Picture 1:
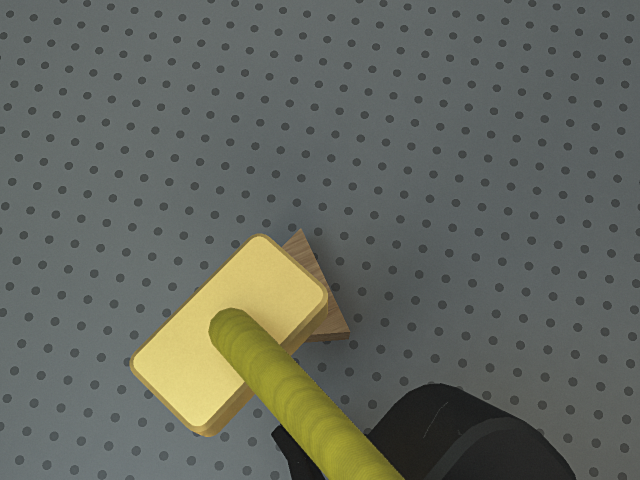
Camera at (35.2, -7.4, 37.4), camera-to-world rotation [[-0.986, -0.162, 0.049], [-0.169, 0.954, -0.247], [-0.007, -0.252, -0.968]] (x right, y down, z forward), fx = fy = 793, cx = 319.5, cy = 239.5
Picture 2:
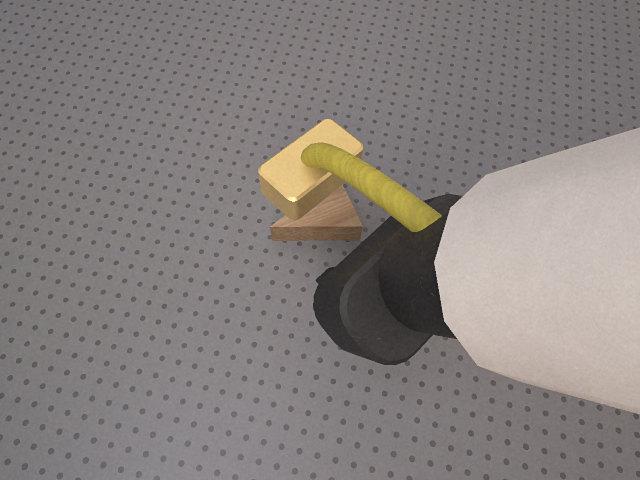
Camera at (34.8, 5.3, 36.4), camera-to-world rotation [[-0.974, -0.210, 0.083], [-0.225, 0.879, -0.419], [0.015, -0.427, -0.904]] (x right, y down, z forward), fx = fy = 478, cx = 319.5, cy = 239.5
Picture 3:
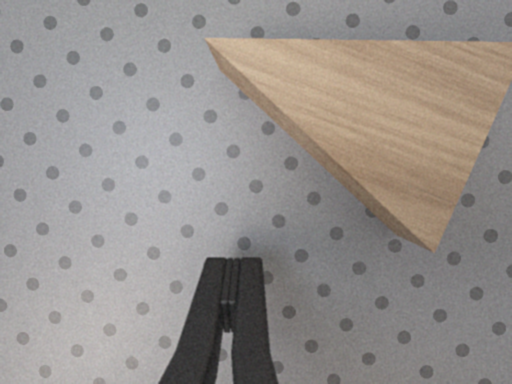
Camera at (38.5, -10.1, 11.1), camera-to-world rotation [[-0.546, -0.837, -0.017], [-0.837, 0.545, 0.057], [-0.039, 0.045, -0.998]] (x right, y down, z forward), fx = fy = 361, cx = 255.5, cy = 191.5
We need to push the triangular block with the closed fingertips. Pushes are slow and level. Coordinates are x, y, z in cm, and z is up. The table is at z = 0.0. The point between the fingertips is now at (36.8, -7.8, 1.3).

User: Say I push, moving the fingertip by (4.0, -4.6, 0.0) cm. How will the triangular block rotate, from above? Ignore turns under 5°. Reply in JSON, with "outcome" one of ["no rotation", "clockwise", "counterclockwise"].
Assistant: {"outcome": "clockwise"}
